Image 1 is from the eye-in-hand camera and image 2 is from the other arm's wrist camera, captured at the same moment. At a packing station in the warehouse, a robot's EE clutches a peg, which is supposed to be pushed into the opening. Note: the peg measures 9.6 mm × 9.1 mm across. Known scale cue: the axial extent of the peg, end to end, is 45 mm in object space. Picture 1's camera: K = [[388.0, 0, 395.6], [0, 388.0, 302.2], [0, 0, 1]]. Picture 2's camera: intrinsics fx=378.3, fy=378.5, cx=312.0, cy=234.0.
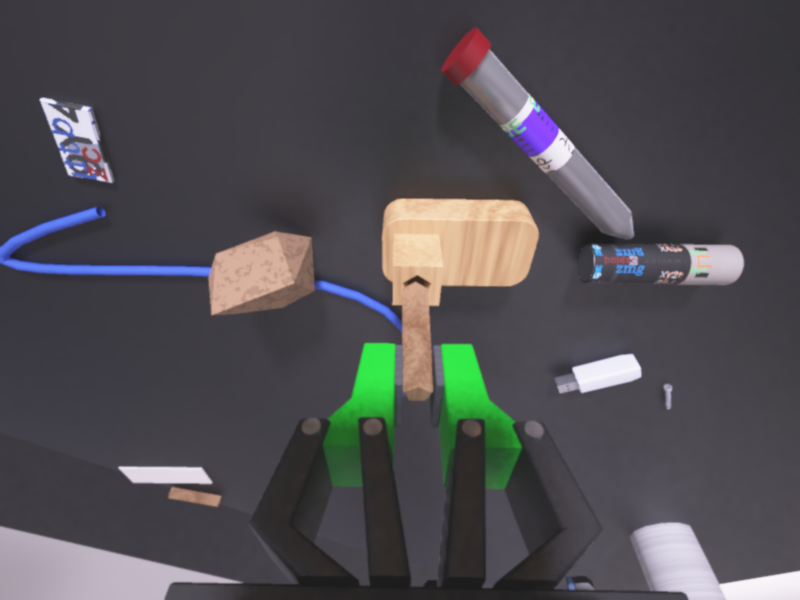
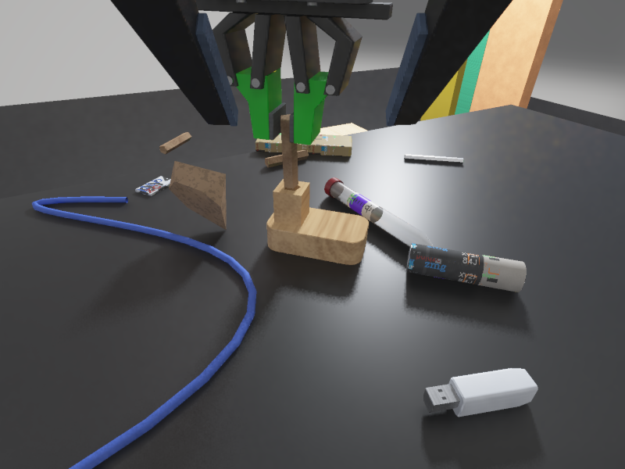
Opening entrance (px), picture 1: (416, 286)
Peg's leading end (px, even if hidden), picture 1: (415, 290)
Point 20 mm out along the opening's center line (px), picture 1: (418, 322)
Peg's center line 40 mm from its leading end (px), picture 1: (417, 380)
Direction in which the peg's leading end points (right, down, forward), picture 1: [0.01, -0.73, 0.68]
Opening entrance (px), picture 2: (291, 187)
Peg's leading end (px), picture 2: (290, 185)
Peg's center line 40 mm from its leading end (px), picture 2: (287, 125)
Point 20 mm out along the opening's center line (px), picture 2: (291, 157)
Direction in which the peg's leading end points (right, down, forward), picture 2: [0.00, 0.77, 0.64]
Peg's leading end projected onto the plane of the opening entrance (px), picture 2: (290, 187)
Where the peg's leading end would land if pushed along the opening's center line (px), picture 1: (414, 288)

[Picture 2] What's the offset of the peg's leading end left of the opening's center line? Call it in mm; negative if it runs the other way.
0.9

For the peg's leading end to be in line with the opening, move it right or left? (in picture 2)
Right

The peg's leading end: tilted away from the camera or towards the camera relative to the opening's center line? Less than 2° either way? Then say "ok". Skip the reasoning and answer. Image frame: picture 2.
Away

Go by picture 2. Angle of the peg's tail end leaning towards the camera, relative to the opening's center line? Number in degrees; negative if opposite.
6

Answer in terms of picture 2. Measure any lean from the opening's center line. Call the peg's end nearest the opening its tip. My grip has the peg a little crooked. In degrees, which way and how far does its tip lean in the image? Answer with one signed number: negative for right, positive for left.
-2°

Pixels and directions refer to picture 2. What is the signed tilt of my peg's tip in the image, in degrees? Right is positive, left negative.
2°

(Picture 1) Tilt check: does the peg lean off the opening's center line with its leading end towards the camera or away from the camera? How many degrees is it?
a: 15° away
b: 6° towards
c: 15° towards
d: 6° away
b

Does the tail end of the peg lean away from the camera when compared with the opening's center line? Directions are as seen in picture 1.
Yes
